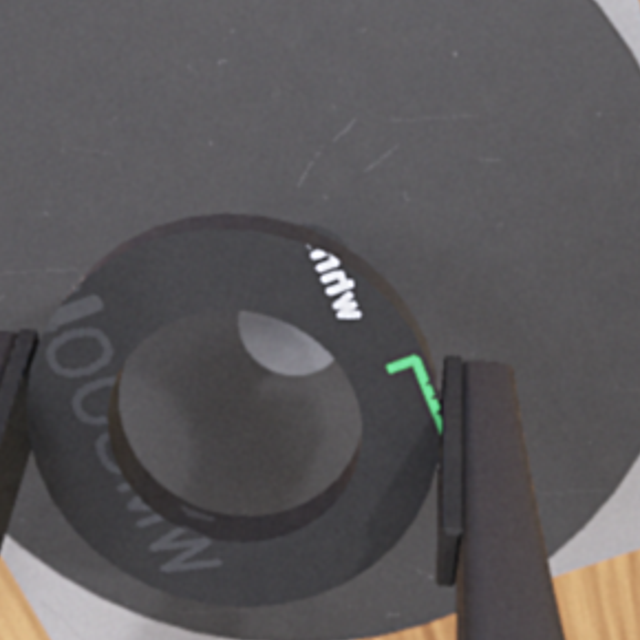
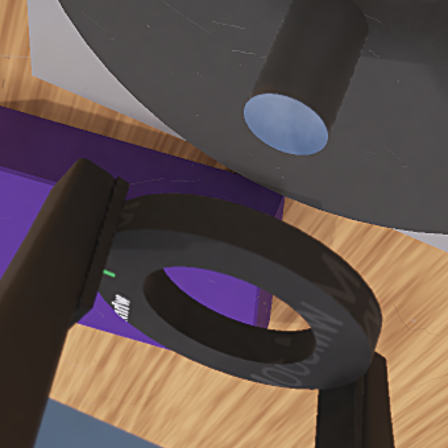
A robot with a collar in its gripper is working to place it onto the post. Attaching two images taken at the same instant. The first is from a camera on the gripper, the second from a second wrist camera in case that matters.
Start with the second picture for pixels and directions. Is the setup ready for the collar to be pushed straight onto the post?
Yes. It's lined up and straight, so slide it straight on.
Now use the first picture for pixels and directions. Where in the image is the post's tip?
(293, 324)
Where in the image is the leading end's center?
(241, 408)
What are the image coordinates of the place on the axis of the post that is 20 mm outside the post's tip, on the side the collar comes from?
(277, 390)
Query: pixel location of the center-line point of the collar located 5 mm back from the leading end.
(235, 429)
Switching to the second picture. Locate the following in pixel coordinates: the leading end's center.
(243, 283)
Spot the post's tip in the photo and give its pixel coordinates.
(285, 125)
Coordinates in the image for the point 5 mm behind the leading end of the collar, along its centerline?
(230, 316)
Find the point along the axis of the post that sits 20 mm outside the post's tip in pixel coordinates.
(238, 241)
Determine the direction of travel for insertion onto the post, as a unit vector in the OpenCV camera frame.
[0.28, -0.87, 0.41]
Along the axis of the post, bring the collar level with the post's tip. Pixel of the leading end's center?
(301, 138)
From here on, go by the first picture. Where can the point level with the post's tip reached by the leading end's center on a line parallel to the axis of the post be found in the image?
(267, 322)
